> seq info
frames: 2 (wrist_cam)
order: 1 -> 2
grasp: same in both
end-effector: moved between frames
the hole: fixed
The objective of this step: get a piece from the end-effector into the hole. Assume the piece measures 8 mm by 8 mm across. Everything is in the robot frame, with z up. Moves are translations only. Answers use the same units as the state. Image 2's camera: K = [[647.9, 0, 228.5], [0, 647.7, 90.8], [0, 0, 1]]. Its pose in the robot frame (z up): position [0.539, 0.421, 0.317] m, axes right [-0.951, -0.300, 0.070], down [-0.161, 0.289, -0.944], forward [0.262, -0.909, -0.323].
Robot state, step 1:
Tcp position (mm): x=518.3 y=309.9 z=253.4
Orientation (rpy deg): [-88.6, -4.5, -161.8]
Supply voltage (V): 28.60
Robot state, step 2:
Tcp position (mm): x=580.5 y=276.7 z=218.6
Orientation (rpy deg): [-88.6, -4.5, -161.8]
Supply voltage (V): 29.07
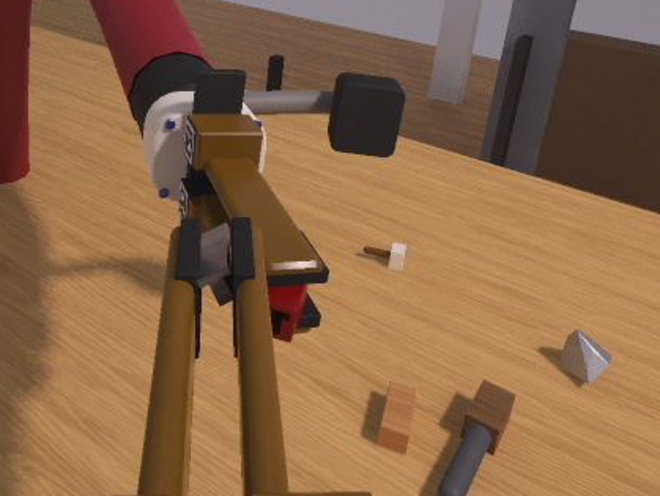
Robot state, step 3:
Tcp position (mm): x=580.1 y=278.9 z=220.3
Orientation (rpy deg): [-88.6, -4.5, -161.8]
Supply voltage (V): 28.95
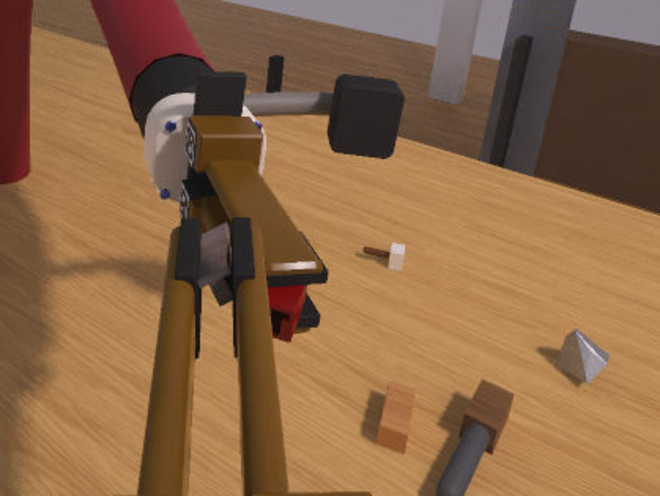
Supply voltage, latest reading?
28.95 V
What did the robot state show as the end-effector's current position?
x=580.1 y=278.9 z=220.3
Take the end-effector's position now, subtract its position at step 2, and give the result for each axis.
x=-0.4 y=2.2 z=1.7
